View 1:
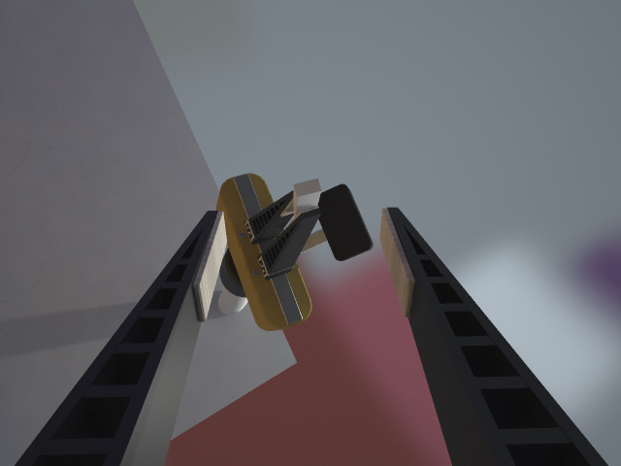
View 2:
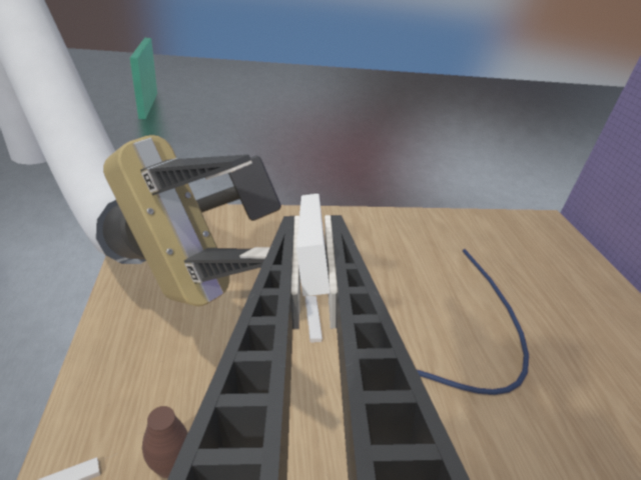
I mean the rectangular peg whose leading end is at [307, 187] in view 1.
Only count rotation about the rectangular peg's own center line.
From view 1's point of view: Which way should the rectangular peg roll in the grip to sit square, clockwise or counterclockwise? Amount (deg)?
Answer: counterclockwise, 6 degrees
